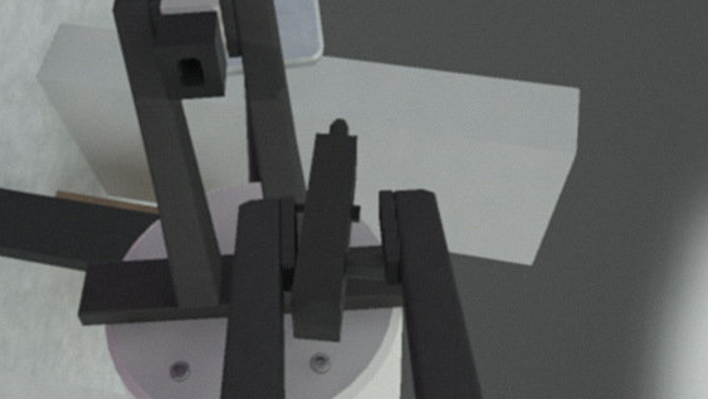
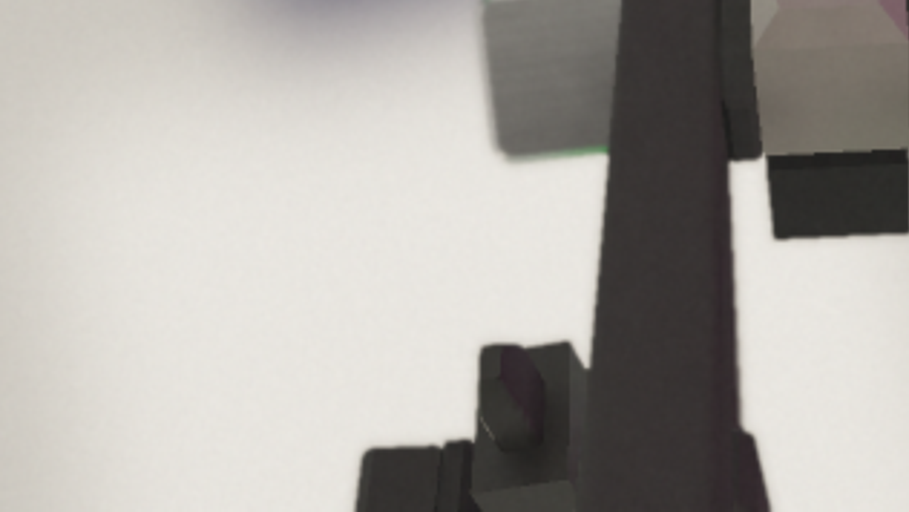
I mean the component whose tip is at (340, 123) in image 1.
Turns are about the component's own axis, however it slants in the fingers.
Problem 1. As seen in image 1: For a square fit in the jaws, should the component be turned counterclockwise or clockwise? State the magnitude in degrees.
Counterclockwise, 2°
